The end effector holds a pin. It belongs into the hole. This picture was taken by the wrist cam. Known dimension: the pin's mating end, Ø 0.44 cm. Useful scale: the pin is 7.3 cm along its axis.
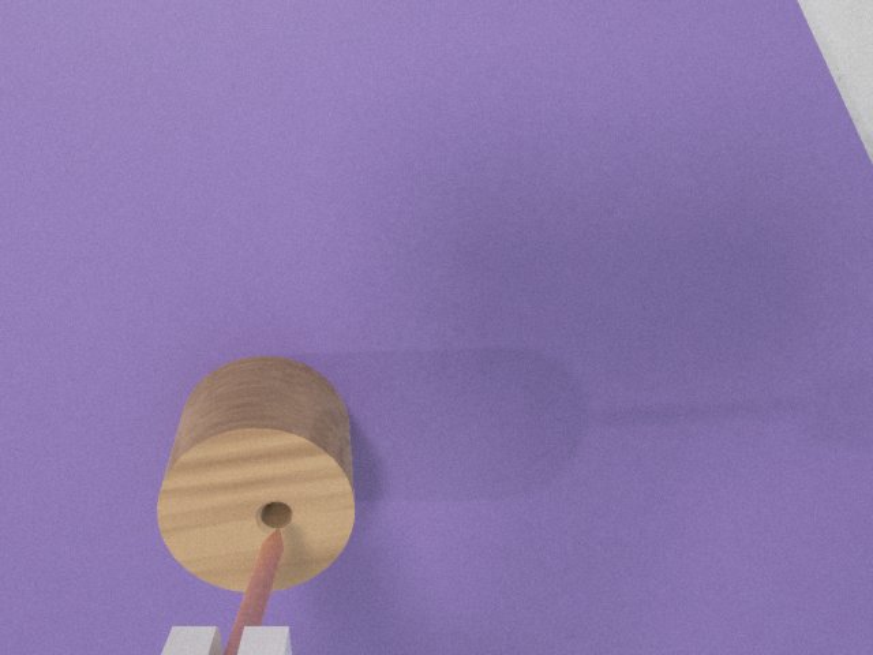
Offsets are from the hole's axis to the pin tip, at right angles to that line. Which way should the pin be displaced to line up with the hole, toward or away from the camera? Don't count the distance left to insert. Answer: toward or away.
away
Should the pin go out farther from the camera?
Yes
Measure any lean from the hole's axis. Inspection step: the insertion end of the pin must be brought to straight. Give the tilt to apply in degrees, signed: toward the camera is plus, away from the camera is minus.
3°
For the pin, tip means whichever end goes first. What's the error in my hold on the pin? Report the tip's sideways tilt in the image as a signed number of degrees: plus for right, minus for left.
8°
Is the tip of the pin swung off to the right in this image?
Yes.
